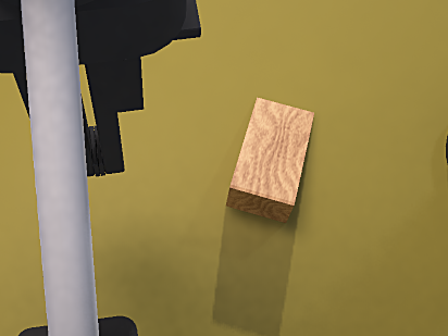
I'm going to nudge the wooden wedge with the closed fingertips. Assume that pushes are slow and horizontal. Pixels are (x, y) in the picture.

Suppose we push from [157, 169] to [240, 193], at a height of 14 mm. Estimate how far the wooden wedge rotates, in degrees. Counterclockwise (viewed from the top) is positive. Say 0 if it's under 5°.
23
